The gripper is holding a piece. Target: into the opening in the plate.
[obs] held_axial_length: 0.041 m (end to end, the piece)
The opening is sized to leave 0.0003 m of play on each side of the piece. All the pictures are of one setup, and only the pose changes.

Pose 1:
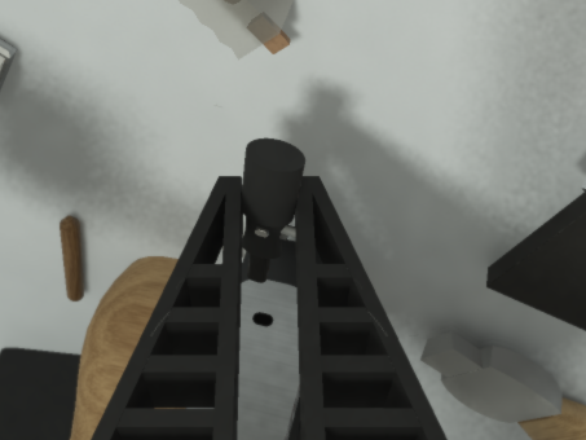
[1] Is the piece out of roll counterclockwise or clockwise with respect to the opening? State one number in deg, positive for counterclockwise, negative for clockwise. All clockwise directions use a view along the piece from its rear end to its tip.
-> -1
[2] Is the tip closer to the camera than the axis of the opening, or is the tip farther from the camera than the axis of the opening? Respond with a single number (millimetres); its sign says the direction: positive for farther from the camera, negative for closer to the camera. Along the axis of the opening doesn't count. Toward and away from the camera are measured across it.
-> -5.0
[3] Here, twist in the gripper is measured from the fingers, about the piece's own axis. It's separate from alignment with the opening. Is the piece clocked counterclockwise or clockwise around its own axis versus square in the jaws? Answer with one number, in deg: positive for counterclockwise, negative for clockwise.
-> -17
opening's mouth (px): (262, 319)

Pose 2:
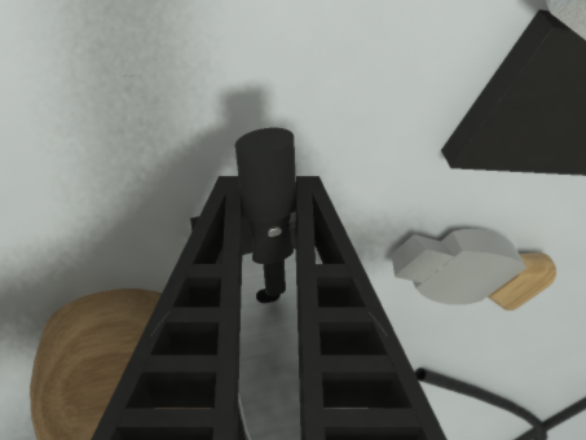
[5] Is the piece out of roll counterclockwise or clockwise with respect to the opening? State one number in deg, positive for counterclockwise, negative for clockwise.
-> 4
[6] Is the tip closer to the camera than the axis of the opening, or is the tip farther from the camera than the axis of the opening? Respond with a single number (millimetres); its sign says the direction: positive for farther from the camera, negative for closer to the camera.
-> -0.5
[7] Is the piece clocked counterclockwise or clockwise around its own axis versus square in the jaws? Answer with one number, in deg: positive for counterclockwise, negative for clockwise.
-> 17
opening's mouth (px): (268, 295)

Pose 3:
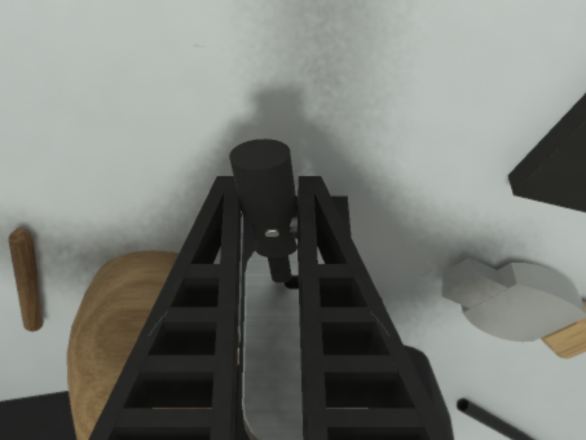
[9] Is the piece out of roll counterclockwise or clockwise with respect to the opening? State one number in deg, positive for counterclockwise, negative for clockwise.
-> 0
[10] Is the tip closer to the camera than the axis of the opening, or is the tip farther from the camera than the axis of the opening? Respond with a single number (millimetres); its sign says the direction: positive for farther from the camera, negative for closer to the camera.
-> -0.2
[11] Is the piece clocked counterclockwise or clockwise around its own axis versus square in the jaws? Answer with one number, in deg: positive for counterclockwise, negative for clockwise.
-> 0
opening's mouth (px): (295, 282)

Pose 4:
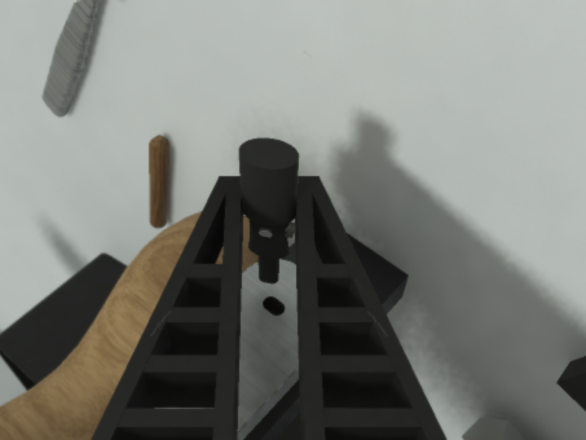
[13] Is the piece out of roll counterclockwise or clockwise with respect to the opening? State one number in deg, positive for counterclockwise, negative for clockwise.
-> 29
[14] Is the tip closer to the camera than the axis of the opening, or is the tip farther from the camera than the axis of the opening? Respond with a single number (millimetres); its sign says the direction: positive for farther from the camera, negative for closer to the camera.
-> 4.3
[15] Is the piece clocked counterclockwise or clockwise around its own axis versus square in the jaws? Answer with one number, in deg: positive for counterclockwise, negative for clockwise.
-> -13
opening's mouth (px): (273, 305)
